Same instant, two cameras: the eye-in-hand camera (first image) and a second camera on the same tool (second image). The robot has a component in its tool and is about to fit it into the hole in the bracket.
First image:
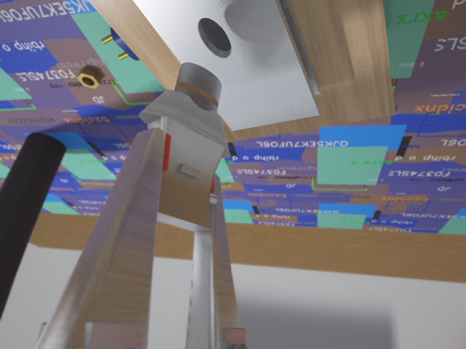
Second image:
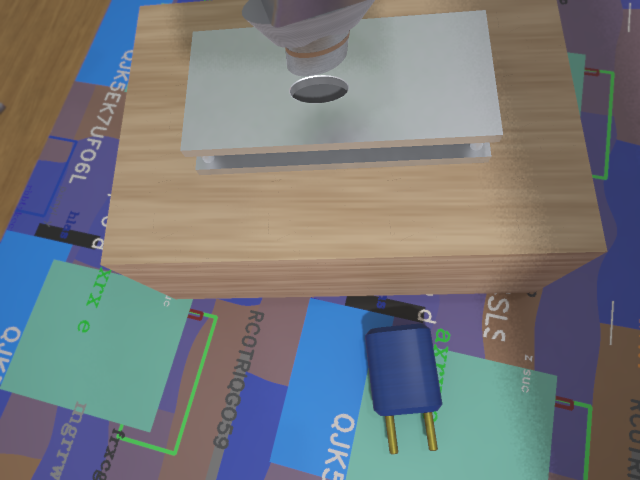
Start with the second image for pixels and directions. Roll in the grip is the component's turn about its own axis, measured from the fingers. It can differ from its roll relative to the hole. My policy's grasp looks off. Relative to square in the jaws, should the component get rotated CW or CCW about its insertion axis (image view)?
CW

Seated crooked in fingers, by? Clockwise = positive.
-21°

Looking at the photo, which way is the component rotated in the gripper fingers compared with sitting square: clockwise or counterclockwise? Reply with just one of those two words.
counterclockwise

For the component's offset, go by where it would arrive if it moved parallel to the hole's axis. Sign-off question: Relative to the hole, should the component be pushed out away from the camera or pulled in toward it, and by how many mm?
Out away from the camera, 3.8 mm

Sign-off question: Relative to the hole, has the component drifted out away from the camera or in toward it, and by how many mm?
In toward the camera, 3.8 mm

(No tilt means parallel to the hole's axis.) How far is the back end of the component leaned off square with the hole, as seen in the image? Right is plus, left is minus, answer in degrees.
6°

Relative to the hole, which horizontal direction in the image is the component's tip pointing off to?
Left

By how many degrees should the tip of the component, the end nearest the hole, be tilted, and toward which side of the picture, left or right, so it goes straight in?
6° to the right

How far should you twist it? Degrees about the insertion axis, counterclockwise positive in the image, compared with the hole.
-21

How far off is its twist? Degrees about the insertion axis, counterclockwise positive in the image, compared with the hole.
+21

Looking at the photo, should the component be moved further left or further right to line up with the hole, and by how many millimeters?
Further left, 1.0 mm

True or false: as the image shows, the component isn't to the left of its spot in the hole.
True

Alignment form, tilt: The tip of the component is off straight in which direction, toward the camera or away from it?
The tip is off straight by 5° away from the camera.
